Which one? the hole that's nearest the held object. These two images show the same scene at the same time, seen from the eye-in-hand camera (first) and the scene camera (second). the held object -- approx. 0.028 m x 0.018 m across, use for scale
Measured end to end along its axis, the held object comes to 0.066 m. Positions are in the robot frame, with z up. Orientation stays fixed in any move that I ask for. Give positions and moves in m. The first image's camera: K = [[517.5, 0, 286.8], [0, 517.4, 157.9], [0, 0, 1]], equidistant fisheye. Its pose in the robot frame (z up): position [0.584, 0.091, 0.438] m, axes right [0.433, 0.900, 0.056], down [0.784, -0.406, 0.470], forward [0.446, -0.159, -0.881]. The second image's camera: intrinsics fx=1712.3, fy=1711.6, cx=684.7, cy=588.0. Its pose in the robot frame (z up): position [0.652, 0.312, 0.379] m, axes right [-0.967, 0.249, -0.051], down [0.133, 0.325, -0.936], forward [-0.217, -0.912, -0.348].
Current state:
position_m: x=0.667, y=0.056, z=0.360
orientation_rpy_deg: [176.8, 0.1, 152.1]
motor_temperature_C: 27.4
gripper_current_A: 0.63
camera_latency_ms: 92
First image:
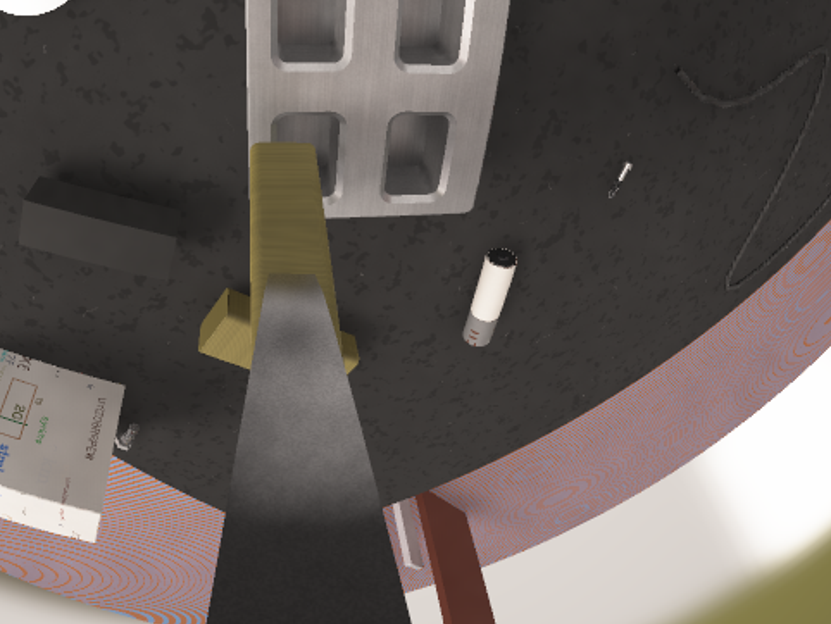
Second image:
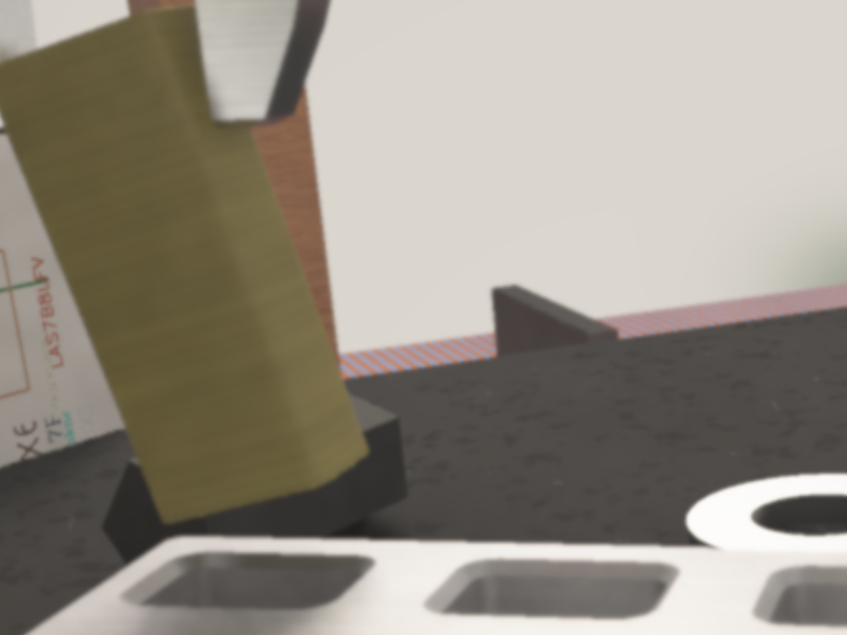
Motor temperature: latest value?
27.4 C
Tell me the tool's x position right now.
0.667 m
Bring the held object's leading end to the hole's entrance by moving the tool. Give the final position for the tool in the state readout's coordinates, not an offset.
x=0.671, y=0.064, z=0.349
